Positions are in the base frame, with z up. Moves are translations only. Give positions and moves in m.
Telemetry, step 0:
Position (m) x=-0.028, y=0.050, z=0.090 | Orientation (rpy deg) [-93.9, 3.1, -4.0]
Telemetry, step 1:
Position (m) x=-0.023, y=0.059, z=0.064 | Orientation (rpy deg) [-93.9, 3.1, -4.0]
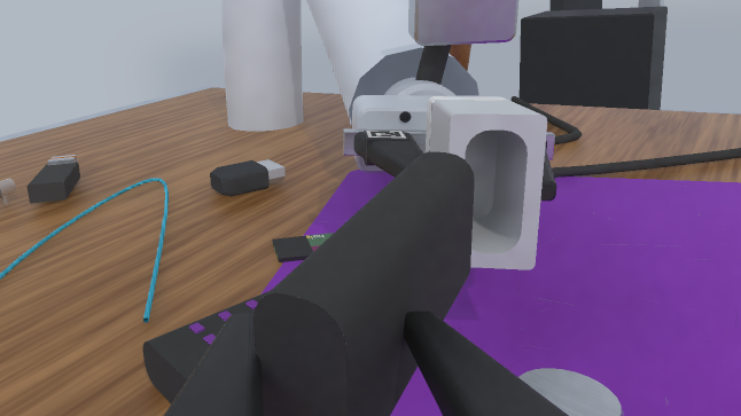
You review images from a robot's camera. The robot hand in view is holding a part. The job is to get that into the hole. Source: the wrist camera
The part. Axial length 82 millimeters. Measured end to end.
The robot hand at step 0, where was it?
x=-0.028, y=0.050, z=0.090

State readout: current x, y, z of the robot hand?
x=-0.023, y=0.059, z=0.064
